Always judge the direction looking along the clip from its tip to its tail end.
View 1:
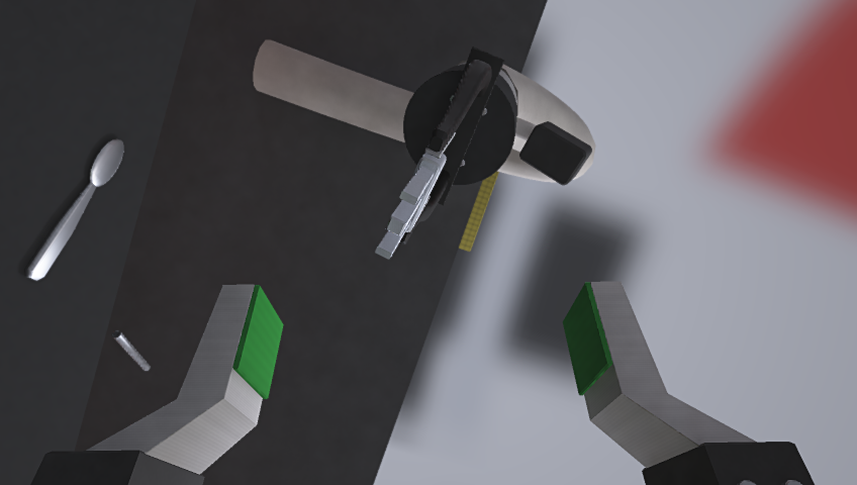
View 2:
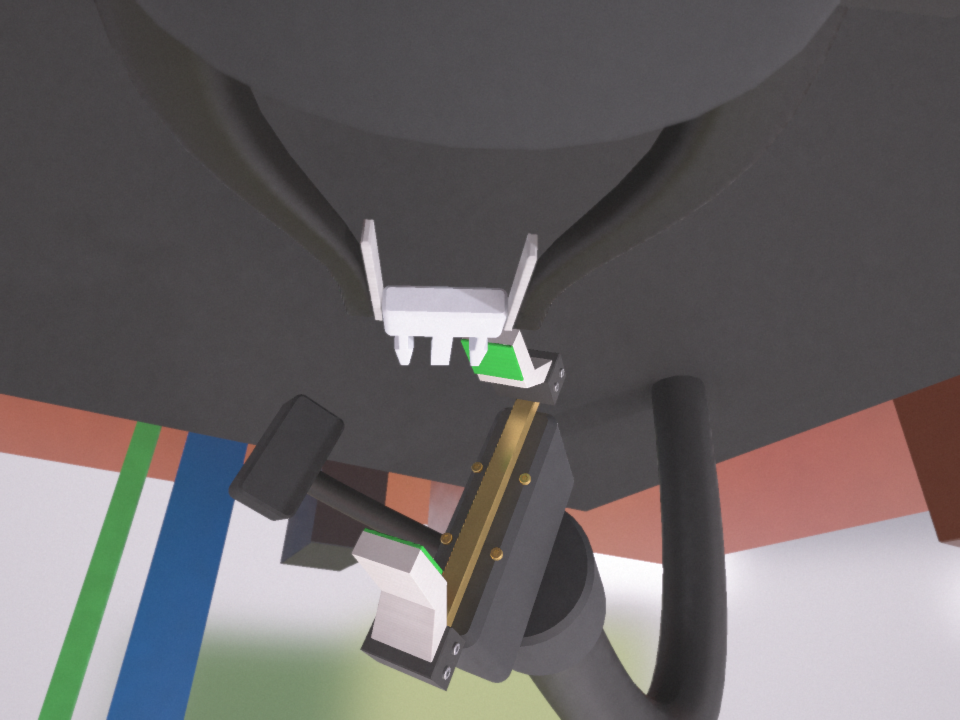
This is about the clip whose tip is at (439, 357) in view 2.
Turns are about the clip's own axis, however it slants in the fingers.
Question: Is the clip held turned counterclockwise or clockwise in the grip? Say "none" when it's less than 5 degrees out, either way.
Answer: none
